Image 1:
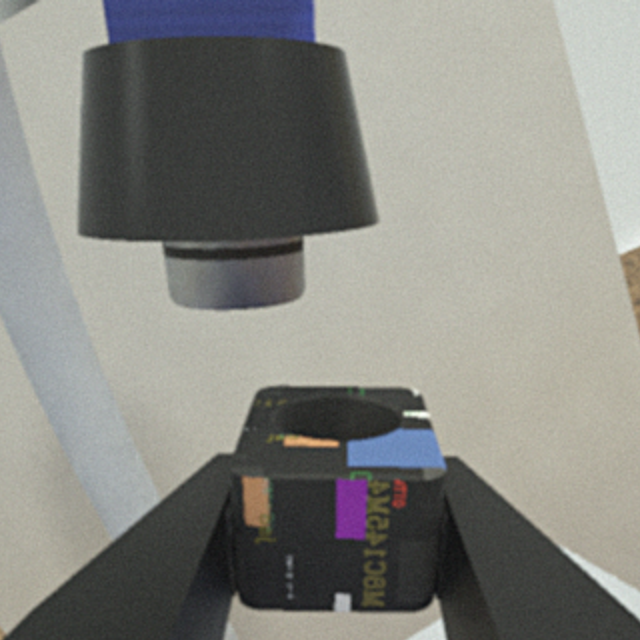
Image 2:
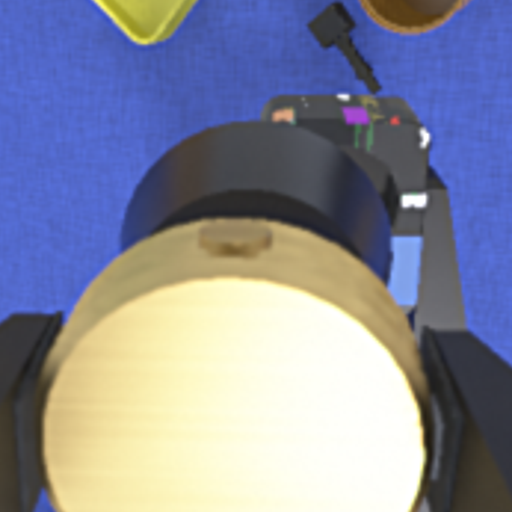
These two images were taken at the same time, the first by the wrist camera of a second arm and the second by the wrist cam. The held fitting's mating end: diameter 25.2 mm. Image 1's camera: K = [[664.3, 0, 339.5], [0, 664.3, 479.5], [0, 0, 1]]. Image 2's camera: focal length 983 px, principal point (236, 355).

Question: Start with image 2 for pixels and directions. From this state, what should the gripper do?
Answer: Tilt the held fitting's back end 2.1° right, pivoting on its tip. Move the held fitting 1.86 cm right and 0.31 cm away from the camera. Then push it straight in.
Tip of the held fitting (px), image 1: (238, 296)
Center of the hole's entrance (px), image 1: (338, 415)
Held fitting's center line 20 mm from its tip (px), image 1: (228, 179)
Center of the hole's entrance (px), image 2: (342, 205)
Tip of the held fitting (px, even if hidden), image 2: (258, 236)
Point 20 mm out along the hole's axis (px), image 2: (349, 233)
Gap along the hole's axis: 2.31 cm
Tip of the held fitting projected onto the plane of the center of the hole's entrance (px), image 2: (258, 203)
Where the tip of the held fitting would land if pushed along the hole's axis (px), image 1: (244, 413)

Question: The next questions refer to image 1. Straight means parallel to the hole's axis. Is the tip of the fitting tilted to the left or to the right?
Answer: The tip is tilted to the right.
